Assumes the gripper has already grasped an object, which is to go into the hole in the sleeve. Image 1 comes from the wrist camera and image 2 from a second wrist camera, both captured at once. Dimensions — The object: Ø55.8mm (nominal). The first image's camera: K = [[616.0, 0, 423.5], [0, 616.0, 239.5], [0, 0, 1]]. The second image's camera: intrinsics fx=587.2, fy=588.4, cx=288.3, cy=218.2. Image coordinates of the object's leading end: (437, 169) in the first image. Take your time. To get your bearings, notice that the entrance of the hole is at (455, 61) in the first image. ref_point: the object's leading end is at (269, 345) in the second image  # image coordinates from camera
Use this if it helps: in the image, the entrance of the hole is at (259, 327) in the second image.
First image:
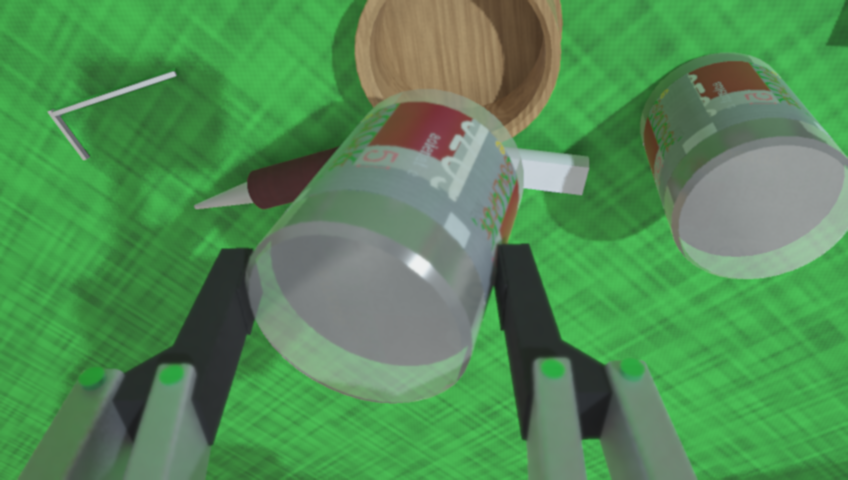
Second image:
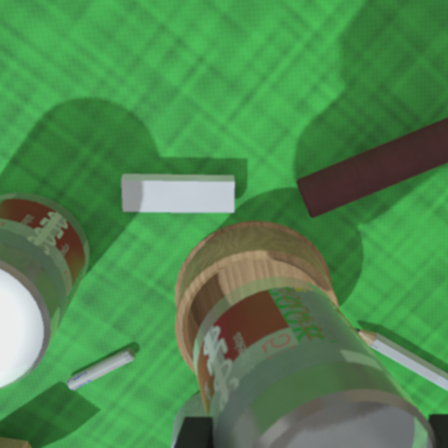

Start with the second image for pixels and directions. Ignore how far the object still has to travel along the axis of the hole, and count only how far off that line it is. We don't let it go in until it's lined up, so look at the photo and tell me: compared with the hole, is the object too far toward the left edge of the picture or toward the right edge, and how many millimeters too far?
Toward the right edge, 3 mm
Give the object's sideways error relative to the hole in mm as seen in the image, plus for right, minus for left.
+3 mm
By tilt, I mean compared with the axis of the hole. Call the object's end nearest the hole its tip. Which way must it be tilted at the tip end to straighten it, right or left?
right
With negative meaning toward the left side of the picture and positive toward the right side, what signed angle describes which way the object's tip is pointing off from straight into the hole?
-9°
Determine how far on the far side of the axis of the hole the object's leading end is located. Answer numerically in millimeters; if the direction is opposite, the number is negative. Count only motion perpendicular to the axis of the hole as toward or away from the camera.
-18
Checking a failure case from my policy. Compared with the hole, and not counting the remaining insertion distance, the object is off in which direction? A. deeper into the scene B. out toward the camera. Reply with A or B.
B
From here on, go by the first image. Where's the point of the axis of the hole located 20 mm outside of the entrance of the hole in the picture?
(450, 83)
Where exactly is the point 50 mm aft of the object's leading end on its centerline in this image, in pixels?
(384, 266)
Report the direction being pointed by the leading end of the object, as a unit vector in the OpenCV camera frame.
[0.29, -0.58, 0.76]
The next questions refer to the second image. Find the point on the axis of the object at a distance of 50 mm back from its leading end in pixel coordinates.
(313, 433)
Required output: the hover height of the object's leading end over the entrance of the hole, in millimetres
46 mm
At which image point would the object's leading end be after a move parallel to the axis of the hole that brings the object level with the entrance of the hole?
(260, 290)
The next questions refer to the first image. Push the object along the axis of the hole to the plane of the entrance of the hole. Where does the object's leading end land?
(451, 107)
